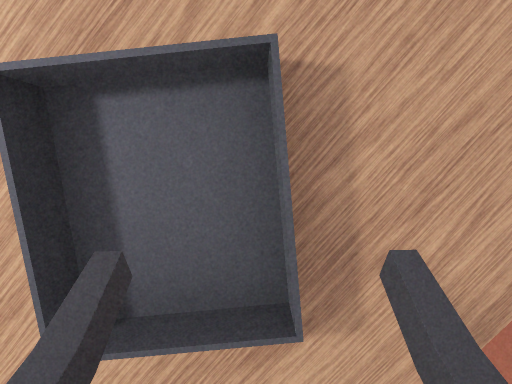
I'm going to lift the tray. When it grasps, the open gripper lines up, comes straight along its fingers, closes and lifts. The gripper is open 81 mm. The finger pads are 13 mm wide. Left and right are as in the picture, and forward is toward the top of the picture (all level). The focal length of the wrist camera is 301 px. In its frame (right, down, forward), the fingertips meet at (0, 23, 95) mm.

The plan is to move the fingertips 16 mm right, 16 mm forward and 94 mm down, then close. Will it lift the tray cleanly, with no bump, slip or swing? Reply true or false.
true
